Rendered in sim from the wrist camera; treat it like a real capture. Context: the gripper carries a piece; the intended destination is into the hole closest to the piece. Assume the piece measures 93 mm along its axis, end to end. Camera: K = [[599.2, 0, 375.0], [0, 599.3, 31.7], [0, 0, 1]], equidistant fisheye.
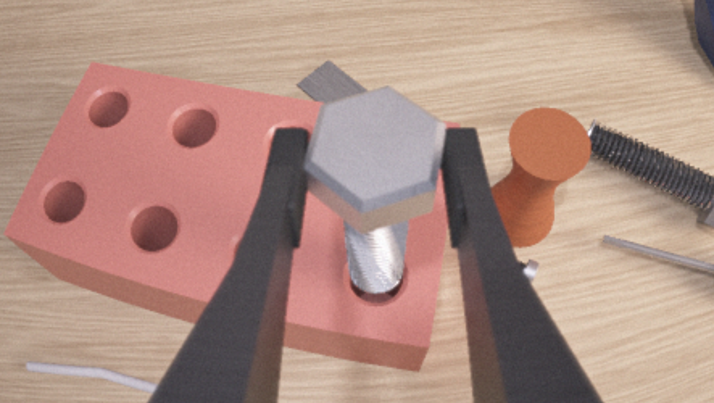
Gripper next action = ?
It's lined up and straight, so push it straight in.
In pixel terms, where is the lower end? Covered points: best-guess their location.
[375, 269]
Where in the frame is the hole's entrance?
[375, 275]
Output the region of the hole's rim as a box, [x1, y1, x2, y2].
[348, 250, 403, 301]
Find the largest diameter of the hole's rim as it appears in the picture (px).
55 px
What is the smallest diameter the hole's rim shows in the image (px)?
51 px
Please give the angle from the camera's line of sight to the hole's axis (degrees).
18 degrees
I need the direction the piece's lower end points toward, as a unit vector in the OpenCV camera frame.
[0.00, 0.66, 0.75]
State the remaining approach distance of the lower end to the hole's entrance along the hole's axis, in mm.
8 mm
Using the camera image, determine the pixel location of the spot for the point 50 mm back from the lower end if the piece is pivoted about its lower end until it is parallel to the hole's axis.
[375, 215]
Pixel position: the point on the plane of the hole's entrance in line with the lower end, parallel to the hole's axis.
[375, 276]
